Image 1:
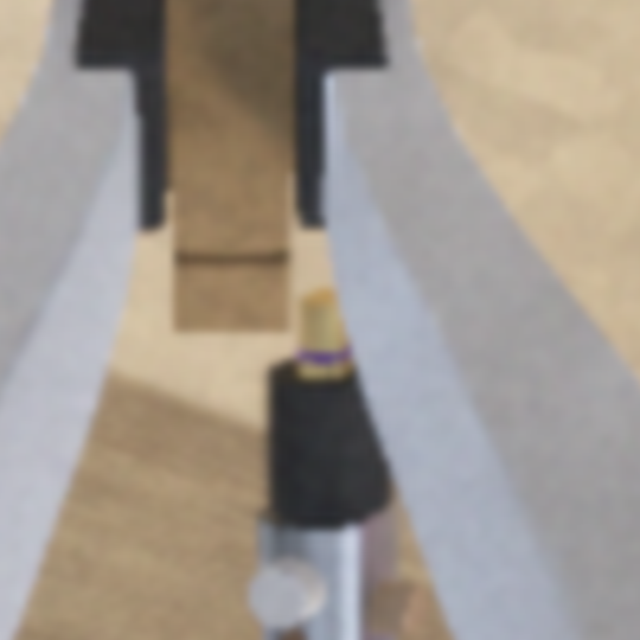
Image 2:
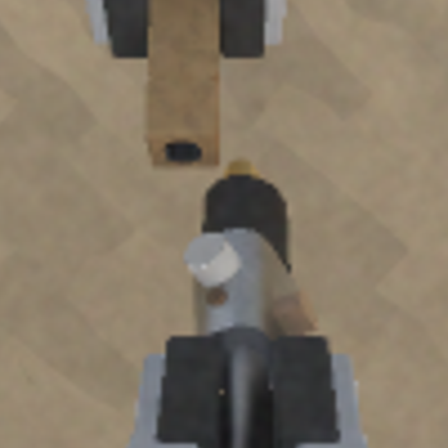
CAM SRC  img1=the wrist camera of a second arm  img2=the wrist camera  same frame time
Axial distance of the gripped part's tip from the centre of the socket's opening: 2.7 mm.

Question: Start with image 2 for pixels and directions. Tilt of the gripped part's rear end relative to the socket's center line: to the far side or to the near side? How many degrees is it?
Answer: Near side, 29°

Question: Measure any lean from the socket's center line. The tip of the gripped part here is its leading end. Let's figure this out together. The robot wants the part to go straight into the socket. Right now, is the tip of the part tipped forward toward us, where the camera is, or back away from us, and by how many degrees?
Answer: Back away from us, 29 degrees.

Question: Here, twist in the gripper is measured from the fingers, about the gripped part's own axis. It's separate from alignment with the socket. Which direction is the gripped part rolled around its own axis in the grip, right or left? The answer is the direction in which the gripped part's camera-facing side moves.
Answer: Left

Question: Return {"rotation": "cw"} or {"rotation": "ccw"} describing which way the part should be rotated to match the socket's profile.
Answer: {"rotation": "cw"}

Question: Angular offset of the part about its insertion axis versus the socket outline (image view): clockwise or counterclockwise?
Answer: counterclockwise

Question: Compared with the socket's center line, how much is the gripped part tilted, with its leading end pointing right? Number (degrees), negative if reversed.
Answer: 0
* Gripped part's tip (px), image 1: (328, 295)
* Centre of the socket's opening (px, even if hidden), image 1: (231, 287)
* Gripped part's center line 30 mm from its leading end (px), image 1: (331, 615)
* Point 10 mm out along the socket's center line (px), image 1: (232, 371)
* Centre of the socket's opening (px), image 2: (183, 152)
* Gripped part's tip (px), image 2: (245, 176)
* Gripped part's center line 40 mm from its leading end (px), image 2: (247, 405)
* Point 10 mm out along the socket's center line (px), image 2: (181, 223)
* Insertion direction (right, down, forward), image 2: [0.00, -0.91, 0.42]
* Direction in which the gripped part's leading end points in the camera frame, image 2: [-0.02, -0.59, 0.81]
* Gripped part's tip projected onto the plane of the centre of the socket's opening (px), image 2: (245, 158)
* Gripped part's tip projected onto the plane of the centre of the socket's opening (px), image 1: (329, 271)
